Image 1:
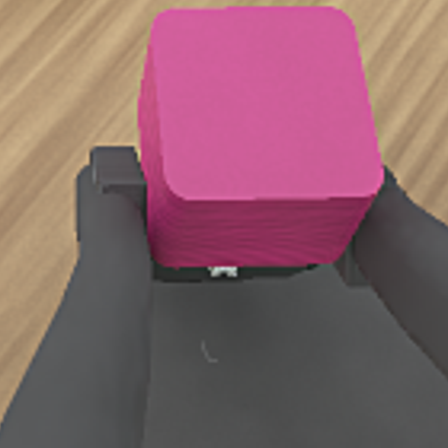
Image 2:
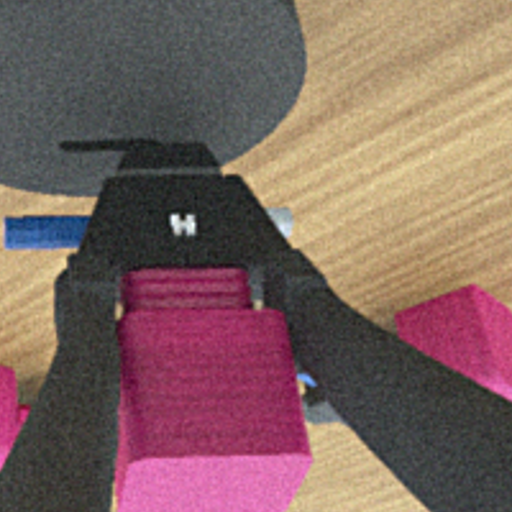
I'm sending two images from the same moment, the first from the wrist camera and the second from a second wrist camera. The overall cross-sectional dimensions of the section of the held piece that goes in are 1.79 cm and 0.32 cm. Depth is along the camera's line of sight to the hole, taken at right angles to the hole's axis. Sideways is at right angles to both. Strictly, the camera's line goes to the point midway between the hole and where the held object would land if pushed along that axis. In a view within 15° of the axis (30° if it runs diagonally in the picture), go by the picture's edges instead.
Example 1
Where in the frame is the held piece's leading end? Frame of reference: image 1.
x=202, y=273
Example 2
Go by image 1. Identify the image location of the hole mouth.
x=259, y=260
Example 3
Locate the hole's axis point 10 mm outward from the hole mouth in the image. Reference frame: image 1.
x=269, y=234
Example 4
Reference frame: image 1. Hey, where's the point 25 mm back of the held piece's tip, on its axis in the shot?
x=225, y=208
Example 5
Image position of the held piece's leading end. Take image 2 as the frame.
x=165, y=146
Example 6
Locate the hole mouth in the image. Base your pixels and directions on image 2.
x=109, y=145
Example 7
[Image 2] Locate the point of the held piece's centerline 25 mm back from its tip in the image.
x=183, y=276
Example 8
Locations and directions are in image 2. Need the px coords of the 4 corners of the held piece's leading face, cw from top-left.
x=127, y=142, x=205, y=141, x=203, y=150, x=126, y=151
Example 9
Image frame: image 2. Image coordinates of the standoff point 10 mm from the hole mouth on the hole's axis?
x=114, y=194
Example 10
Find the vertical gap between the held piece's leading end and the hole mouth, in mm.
2
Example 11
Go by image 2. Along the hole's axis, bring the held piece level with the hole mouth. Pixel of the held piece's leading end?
x=164, y=135
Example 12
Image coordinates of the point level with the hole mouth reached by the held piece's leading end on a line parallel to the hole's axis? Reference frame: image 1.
x=200, y=279
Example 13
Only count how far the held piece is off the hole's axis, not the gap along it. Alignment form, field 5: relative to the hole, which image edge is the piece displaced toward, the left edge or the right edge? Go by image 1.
Left edge
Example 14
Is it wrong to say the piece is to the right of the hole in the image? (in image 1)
Yes
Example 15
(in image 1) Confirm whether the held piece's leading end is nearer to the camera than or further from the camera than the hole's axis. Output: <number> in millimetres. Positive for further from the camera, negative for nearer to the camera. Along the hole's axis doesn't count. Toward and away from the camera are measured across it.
-6
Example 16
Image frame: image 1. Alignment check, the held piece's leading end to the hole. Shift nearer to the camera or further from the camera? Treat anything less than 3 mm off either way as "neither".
further
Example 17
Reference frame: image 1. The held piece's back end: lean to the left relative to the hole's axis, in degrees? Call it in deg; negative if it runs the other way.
-1
